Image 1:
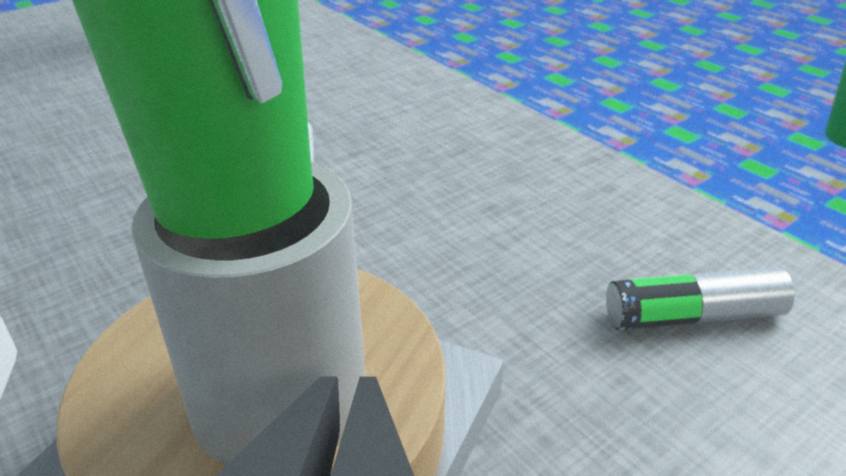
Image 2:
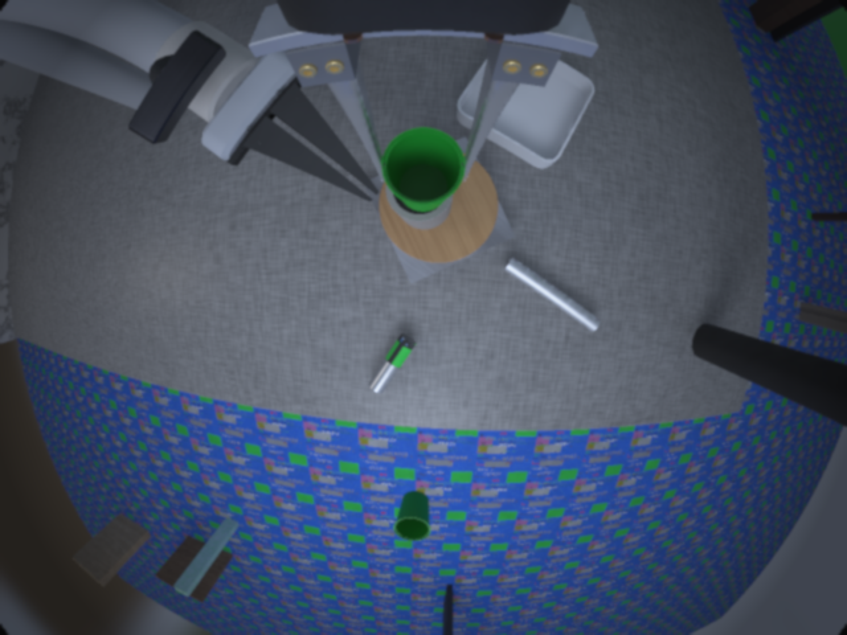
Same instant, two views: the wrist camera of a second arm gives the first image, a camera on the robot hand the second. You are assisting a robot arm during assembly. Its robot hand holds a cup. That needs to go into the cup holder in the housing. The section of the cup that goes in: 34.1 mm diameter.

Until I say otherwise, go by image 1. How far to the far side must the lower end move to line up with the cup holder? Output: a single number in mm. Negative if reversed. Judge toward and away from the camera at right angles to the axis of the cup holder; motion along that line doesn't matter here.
-2.5
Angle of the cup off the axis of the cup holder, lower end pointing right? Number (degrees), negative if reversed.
1
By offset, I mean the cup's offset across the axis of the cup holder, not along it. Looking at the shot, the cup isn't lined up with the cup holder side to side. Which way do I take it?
Right
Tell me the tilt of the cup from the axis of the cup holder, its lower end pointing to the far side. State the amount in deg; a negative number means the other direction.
-3
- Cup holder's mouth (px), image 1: (243, 207)
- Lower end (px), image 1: (234, 194)
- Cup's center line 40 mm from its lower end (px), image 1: (193, 9)
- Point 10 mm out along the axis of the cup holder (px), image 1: (236, 167)
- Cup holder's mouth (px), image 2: (419, 188)
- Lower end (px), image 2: (423, 187)
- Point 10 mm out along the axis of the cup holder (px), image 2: (418, 184)
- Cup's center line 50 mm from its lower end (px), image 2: (423, 166)
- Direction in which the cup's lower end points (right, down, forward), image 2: [0.00, -0.18, 0.98]
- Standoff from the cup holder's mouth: 2.0 mm
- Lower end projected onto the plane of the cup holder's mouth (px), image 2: (423, 187)
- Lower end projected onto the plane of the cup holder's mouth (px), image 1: (236, 202)
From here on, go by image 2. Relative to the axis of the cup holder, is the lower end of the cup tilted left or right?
Left
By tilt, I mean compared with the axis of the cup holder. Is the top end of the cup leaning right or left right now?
Right
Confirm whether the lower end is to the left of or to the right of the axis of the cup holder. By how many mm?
Right, 2.8 mm
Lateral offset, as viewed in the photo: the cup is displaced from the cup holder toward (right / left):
Right
